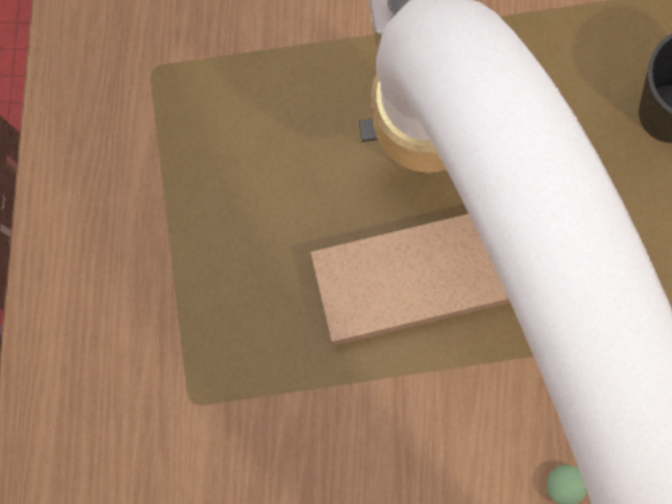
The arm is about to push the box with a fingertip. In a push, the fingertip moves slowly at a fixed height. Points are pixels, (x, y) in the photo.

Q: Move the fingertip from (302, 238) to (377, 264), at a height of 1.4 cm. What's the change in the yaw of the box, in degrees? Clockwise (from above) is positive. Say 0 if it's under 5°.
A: -14
